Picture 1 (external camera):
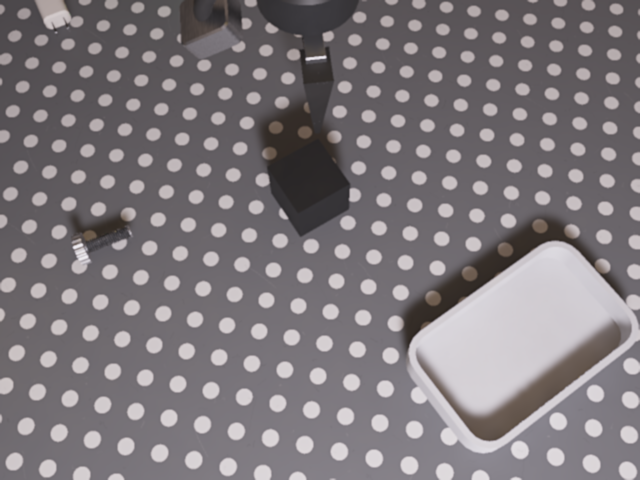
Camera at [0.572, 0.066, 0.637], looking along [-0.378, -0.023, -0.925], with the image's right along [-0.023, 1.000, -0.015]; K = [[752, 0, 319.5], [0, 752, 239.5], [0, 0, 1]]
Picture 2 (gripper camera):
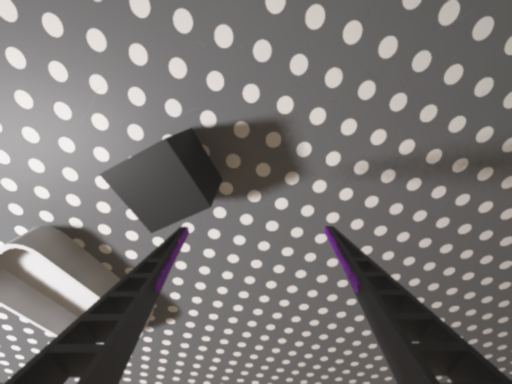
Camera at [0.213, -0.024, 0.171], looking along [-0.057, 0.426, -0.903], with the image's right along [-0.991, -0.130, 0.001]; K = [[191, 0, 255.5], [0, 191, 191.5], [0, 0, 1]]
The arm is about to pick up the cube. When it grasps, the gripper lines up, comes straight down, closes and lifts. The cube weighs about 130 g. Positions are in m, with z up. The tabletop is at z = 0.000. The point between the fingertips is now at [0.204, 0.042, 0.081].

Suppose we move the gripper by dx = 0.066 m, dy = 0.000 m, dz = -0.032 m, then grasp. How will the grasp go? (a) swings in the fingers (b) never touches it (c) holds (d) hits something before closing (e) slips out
c

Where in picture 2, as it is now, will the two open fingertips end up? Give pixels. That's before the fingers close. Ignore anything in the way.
[107, 192] and [218, 191]

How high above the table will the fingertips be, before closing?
0.050 m
